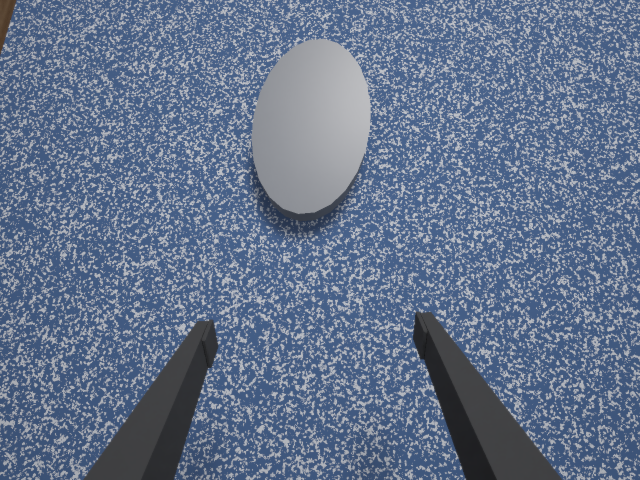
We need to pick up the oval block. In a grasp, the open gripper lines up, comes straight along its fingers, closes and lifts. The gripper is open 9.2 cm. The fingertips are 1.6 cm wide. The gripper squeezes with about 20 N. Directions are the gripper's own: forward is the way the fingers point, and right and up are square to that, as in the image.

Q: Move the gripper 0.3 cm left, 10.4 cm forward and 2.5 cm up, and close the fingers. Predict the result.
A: It slips out of the fingers as they lift.

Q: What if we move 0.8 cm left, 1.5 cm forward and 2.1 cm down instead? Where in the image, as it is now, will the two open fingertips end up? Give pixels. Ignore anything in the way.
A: (213, 346) and (388, 339)

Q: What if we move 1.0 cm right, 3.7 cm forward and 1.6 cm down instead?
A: (253, 311) and (413, 304)

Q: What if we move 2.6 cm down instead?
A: (224, 374) and (409, 366)

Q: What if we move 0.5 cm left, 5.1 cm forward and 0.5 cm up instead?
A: (226, 267) and (384, 261)

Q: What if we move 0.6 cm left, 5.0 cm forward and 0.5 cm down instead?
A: (226, 282) and (381, 276)

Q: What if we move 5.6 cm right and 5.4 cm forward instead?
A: (331, 268) and (485, 262)

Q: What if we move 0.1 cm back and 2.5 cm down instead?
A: (223, 373) and (410, 365)

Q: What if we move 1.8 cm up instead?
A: (209, 300) and (417, 292)
